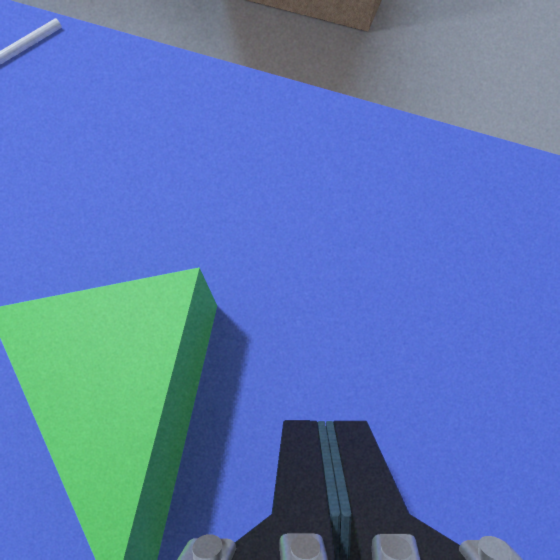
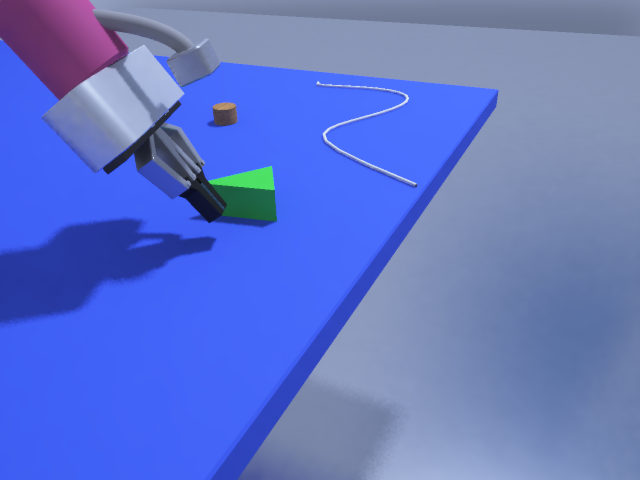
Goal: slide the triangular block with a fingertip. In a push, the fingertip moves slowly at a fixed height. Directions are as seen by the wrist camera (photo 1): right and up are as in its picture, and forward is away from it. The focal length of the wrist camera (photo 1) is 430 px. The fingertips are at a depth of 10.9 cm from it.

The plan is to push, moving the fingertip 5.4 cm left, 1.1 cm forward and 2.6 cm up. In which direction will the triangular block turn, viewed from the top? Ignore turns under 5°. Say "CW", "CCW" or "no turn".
CCW
